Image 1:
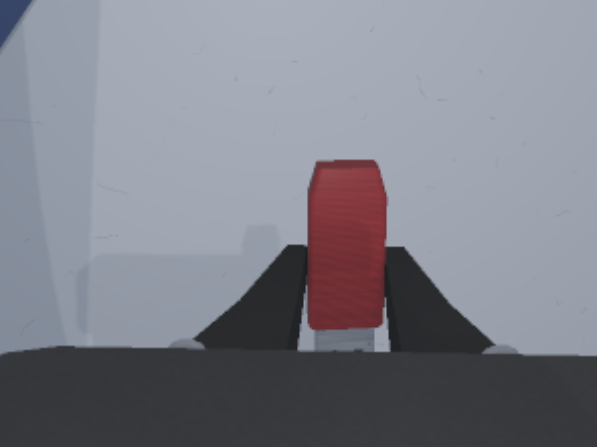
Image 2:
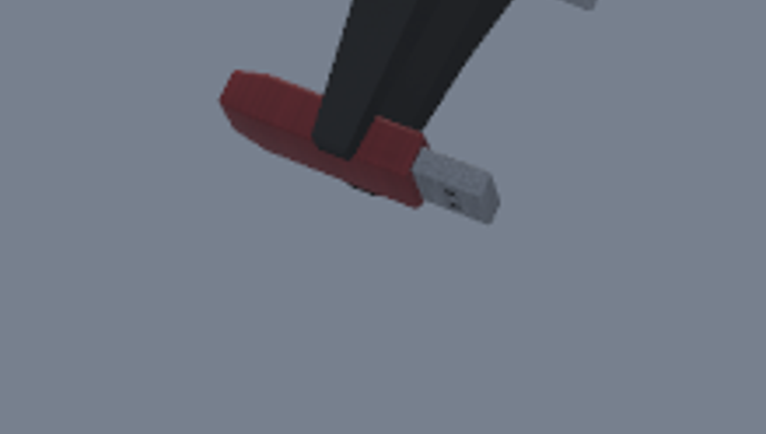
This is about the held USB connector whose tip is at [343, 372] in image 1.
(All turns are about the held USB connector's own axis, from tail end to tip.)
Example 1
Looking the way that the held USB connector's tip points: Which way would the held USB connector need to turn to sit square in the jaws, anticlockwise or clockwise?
Clockwise

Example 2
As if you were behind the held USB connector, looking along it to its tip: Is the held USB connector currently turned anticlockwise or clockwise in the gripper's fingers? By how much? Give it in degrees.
Anticlockwise, 6.8°
